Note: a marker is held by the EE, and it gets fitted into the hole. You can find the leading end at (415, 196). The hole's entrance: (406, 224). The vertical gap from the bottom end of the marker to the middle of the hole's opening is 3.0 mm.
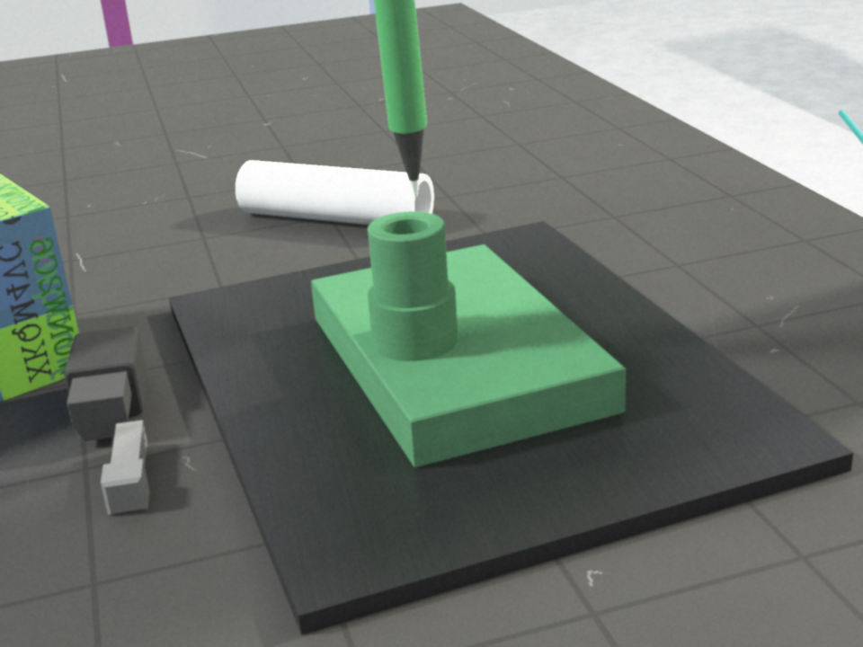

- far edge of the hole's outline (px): (405, 216)
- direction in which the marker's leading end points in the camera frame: [0.09, 0.85, 0.52]
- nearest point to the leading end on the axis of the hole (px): (405, 215)
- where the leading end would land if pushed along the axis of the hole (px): (416, 205)
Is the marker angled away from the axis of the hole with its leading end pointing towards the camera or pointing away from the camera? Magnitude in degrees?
away, 5°
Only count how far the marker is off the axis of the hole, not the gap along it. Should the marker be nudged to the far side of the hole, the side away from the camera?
No
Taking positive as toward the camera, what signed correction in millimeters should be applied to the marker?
+15.7 mm
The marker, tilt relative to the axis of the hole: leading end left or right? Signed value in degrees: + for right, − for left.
2
